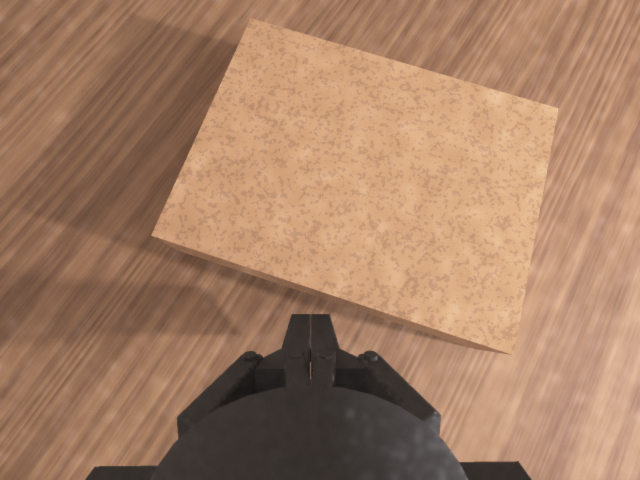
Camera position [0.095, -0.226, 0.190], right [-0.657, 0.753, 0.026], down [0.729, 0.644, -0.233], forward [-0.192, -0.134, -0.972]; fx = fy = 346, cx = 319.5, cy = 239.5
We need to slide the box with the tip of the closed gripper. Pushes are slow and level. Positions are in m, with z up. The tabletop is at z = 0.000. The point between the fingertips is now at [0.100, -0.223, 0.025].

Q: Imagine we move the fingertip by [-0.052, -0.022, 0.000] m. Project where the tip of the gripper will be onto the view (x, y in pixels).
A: [346, 223]

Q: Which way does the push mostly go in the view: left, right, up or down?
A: up

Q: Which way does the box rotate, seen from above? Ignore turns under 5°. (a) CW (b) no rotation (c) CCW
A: b

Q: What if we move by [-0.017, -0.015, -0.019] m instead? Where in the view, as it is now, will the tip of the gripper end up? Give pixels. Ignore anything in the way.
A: [311, 289]

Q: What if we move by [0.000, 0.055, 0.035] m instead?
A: [431, 449]

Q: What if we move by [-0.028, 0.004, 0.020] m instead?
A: [362, 291]
